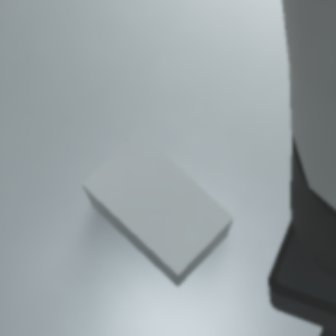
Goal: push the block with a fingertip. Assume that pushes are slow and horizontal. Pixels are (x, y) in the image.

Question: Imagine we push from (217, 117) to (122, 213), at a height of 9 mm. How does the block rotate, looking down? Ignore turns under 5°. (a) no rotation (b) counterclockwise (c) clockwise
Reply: b
